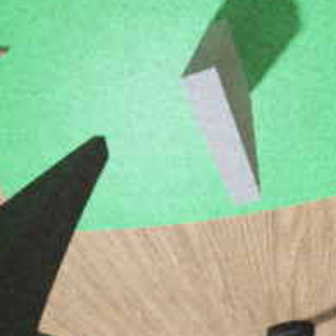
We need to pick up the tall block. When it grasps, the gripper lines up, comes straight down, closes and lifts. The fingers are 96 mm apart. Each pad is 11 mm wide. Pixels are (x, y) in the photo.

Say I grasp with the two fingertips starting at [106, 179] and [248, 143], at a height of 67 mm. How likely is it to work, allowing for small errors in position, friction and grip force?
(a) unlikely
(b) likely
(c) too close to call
a
